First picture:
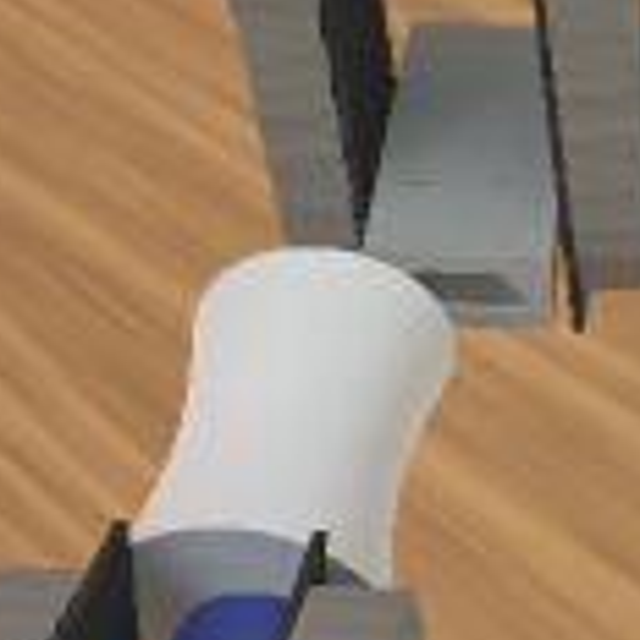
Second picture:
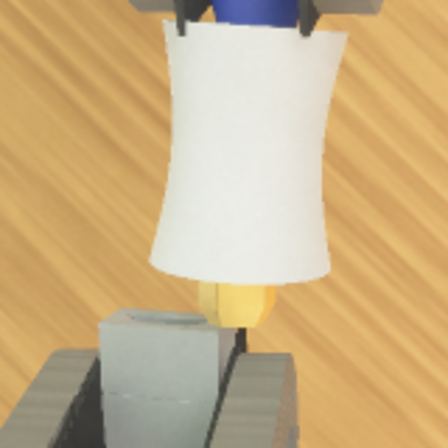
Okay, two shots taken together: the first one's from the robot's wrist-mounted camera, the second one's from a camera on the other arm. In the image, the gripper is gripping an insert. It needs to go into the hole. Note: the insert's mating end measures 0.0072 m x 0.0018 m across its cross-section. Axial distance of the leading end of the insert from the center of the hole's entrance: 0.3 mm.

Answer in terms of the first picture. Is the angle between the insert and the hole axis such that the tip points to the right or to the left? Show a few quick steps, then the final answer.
Tip at [342, 276]
20 mm back along its center line: [270, 524]
If it were straight, that would be at [292, 526]
The difference has a component of 21.7 px to the left
At about 18.48 px/mm, that's 21.7 / 18.48 = 1.2 mm
Its tail end leans asin(1.2 / 20) = 3° that way, so its tip points to the right
Final answer: right
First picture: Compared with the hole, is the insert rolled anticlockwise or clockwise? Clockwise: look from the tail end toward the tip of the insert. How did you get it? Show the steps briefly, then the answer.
Across its tip, its midline runs from [308, 287] to [376, 265]
Matched to the hole, that would run from [302, 273] to [382, 279]
So it's rolled about 27° anticlockwise
Final answer: anticlockwise
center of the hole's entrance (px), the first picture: [458, 291]
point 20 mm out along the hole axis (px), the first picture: [422, 542]
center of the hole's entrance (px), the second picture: [167, 319]
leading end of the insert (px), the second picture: [237, 325]
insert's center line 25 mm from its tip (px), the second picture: [254, 44]
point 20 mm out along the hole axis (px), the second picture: [165, 102]
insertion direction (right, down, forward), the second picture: [-0.03, 0.99, 0.15]
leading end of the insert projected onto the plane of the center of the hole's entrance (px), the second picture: [237, 327]
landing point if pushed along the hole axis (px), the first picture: [343, 273]
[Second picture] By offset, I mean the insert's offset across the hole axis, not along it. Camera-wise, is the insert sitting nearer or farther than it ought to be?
nearer
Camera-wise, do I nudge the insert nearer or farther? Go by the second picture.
farther
